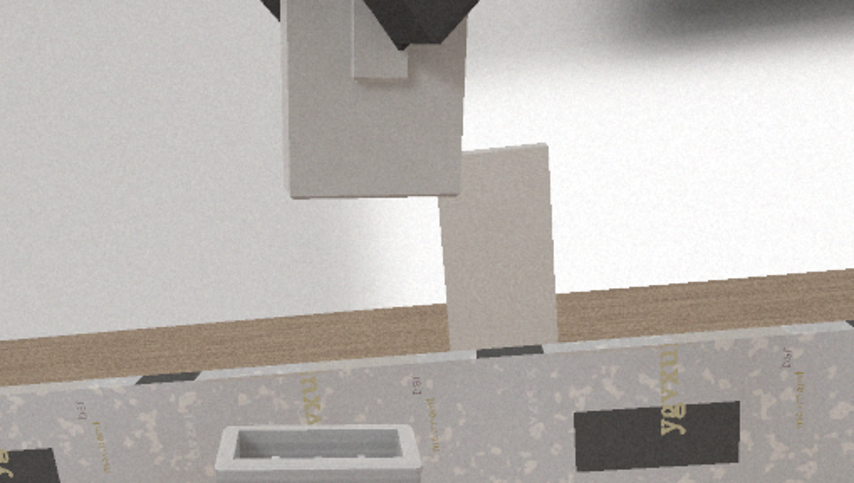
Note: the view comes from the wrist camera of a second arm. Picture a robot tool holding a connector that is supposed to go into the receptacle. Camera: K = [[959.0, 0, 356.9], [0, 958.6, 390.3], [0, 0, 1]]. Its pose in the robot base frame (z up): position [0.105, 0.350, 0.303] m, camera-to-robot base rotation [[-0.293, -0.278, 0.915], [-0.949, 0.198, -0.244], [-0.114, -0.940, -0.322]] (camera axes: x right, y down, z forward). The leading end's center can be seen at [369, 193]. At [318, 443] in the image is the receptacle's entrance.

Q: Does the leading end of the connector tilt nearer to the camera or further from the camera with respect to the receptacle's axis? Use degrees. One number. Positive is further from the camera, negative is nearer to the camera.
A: 0.0
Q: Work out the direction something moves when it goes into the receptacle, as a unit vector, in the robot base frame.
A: [0.05, 0.11, -0.99]
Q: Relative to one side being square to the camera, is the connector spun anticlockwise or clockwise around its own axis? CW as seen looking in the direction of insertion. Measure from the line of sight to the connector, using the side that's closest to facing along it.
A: anticlockwise
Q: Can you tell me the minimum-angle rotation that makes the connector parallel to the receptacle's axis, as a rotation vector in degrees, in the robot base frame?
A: [0, 0, 0]
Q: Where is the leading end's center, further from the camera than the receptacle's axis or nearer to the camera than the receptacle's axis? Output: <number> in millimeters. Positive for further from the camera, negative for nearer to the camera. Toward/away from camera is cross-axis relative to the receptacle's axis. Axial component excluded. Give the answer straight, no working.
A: 4.6
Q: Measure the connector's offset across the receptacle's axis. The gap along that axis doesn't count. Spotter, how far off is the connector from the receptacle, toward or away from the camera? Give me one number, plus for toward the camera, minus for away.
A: -4.6 mm
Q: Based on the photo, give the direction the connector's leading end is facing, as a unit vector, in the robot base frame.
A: [0.05, 0.11, -0.99]
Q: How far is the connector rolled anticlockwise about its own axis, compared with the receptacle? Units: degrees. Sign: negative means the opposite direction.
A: 6.6
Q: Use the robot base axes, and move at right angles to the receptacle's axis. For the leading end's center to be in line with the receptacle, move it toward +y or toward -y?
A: +y
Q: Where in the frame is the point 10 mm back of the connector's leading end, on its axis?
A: [371, 80]
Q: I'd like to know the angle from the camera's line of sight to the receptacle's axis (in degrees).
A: 66.9
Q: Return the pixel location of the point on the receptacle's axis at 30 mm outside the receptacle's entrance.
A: [316, 125]
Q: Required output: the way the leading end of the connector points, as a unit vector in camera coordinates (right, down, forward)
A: [-0.01, 0.94, 0.34]
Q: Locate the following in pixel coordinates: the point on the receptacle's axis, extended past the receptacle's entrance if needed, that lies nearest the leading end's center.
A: [316, 200]
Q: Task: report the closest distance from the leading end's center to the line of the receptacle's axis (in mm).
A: 6.7
